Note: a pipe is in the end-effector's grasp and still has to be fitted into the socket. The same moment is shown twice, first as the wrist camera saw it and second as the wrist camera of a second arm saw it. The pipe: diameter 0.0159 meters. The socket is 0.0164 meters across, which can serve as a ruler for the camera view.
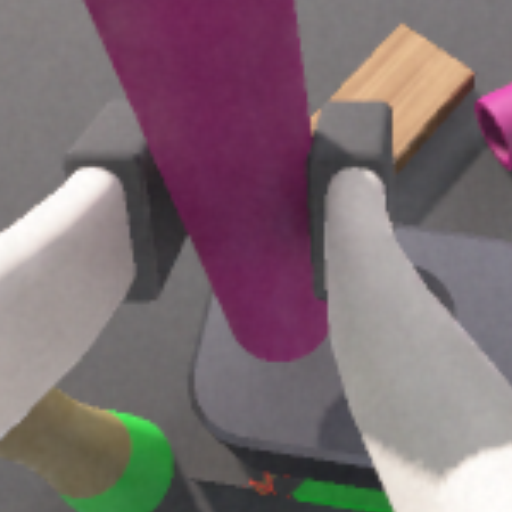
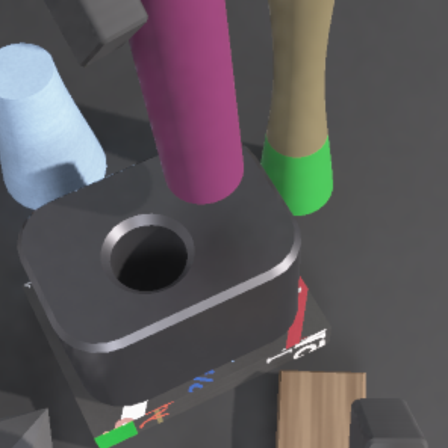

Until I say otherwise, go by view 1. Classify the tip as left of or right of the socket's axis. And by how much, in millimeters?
Left, 16.5 mm
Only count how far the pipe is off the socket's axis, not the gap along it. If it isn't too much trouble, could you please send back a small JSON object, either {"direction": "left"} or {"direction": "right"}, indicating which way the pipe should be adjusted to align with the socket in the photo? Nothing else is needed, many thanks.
{"direction": "right"}
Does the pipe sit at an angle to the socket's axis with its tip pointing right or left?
Left
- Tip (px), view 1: (281, 310)
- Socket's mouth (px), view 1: (396, 320)
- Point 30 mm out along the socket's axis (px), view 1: (387, 257)
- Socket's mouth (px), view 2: (147, 253)
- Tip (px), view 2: (203, 170)
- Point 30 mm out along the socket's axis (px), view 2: (122, 154)
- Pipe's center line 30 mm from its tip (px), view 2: (182, 54)
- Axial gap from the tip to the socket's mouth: 11.6 mm
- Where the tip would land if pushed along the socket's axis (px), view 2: (208, 206)
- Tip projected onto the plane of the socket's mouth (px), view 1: (291, 331)
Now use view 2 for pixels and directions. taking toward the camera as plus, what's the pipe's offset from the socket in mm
-8.8 mm
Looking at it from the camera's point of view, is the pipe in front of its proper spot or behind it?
behind
